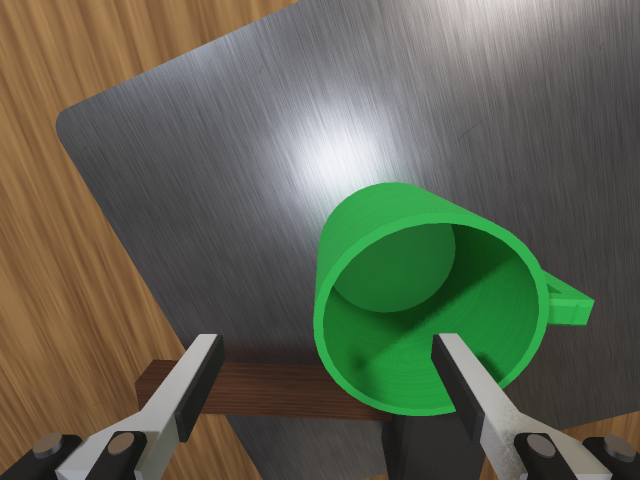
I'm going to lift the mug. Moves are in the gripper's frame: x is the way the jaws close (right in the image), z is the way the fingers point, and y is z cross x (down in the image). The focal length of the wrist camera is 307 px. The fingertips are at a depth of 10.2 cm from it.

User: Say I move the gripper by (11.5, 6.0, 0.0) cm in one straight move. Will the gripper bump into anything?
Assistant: No.

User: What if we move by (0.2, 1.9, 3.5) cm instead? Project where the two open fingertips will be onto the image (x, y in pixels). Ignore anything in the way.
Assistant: (256, 332) and (406, 332)

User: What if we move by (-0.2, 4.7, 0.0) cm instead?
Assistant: (233, 450) and (415, 451)

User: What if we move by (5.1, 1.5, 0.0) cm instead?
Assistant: (374, 382) and (576, 382)

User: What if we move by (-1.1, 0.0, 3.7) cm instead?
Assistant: (225, 293) and (379, 292)
